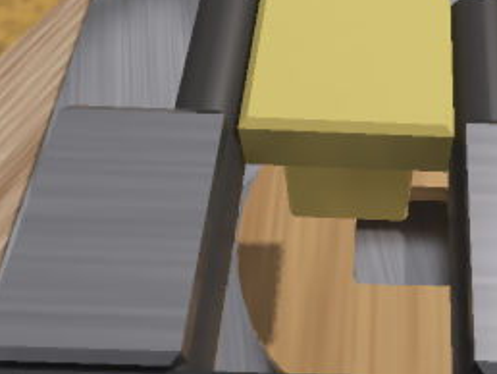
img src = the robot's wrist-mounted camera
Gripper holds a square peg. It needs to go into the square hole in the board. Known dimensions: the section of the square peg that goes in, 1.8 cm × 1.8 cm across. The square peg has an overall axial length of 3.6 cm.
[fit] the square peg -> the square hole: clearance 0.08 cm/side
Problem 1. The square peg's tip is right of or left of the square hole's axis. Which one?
Left
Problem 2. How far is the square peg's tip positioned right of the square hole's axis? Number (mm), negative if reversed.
-9.9
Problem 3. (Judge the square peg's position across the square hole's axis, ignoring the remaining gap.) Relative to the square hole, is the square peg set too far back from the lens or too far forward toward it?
Too far forward toward the lens, 3.5 mm.
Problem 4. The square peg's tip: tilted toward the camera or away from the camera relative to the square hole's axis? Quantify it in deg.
Away, 1°
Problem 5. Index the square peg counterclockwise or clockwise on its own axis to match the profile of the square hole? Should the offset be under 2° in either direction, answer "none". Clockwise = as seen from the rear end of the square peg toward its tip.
none
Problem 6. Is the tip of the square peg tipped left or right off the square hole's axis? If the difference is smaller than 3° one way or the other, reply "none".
none
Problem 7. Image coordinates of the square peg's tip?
(351,162)
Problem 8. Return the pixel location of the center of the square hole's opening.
(404,233)
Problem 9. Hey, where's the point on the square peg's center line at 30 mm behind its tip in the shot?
(352,62)
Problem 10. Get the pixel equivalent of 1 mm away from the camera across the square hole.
5.0
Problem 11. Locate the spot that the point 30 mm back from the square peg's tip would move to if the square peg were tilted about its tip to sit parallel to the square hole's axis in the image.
(350,59)
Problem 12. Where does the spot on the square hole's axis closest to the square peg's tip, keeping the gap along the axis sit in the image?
(413,145)
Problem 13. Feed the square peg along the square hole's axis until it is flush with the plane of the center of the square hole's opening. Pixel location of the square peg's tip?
(352,249)
